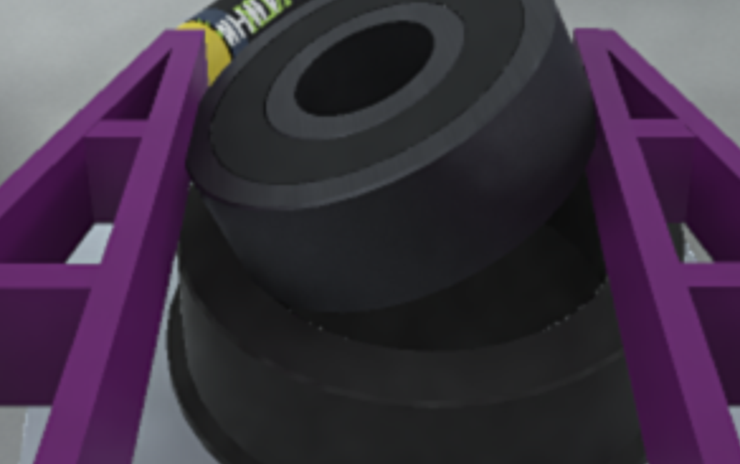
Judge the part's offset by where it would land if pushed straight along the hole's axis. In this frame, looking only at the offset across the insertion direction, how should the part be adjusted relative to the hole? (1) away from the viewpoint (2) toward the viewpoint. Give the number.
1

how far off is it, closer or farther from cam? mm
closer, 2.8 mm

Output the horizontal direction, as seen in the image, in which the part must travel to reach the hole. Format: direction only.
right

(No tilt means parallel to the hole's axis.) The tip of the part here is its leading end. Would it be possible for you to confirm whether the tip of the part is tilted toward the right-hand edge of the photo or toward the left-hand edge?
It is tilted toward the right-hand edge.
